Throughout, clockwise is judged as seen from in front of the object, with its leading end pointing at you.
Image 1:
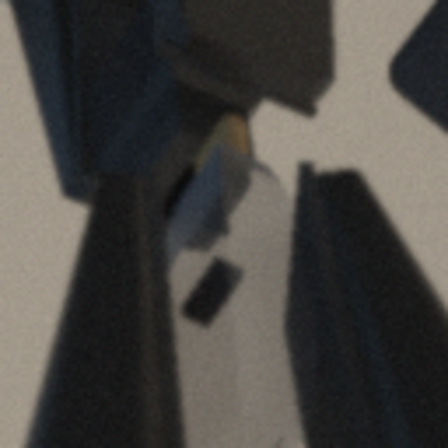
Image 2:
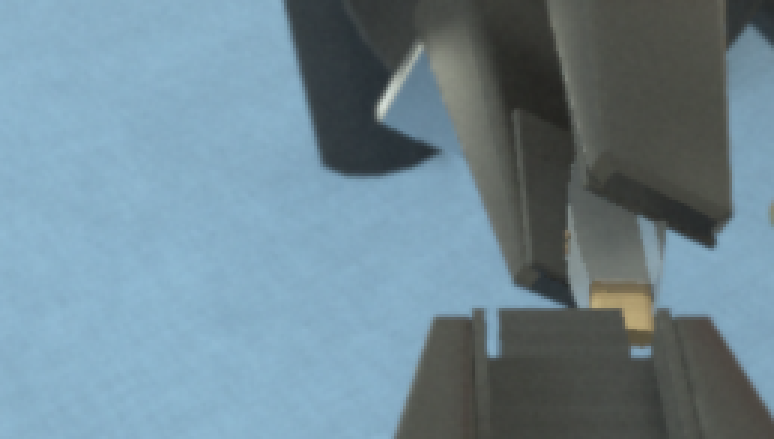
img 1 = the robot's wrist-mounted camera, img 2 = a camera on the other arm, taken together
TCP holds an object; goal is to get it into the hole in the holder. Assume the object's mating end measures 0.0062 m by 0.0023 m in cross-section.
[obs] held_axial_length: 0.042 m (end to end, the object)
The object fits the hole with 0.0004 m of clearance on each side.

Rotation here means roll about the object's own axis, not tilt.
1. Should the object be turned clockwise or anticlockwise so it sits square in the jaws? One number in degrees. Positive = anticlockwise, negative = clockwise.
-29
